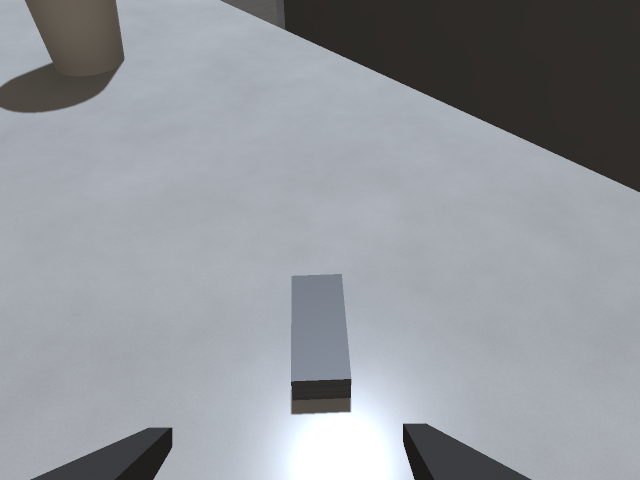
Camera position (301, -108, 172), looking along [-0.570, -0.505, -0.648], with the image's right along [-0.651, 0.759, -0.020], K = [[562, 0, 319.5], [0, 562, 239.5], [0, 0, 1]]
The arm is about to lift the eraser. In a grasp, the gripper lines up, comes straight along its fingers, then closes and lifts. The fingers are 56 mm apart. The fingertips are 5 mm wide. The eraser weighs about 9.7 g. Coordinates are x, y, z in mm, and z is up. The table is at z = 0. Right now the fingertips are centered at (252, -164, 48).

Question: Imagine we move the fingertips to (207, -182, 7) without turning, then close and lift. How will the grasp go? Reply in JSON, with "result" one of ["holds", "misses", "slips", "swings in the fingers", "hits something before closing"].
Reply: {"result": "holds"}

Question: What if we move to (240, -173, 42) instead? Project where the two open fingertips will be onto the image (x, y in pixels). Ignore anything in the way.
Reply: (194, 396) and (401, 393)

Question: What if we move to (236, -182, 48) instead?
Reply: (179, 354) and (381, 350)

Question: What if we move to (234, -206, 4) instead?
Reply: (162, 397) and (322, 394)

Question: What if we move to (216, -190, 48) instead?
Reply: (215, 301) and (400, 298)
